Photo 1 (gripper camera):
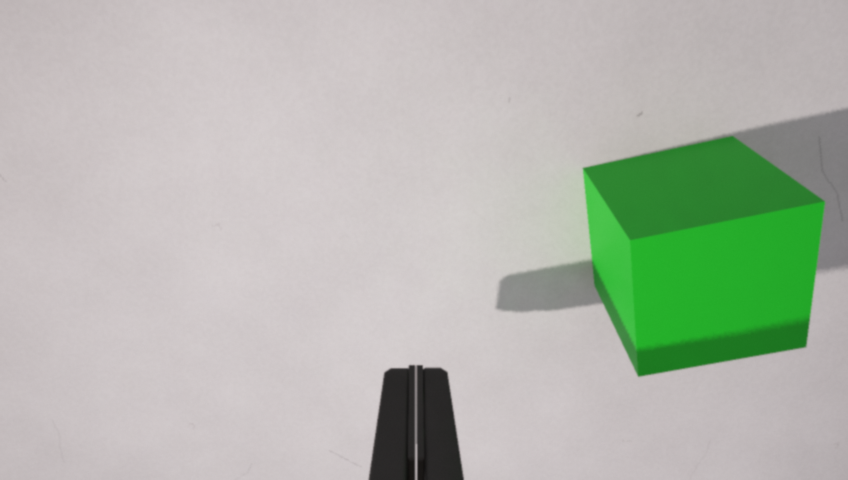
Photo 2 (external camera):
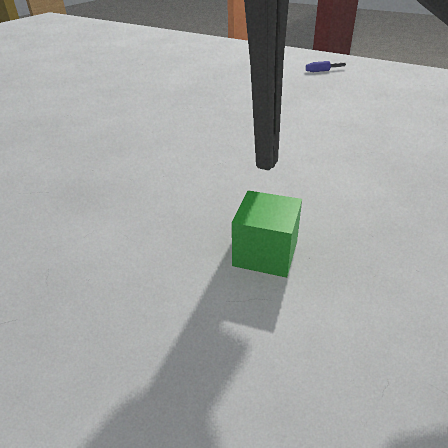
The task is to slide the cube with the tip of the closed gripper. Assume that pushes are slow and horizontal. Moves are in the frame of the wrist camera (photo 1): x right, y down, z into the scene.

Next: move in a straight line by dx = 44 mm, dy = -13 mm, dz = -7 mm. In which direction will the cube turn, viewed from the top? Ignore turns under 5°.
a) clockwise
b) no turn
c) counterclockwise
c

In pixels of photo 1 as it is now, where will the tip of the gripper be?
(679, 314)

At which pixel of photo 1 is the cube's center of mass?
(687, 251)

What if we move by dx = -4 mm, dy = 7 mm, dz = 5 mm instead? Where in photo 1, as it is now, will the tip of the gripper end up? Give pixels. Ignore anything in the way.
(395, 413)

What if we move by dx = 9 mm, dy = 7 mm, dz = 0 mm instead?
(467, 420)

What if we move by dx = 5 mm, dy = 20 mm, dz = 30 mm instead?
(438, 436)
